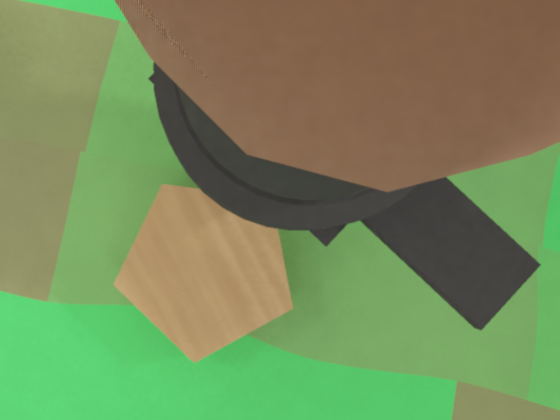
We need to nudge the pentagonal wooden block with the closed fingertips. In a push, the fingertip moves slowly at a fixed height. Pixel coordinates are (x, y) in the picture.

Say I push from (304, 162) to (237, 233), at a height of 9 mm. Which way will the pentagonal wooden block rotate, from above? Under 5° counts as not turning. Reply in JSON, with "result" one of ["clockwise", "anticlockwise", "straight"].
{"result": "straight"}
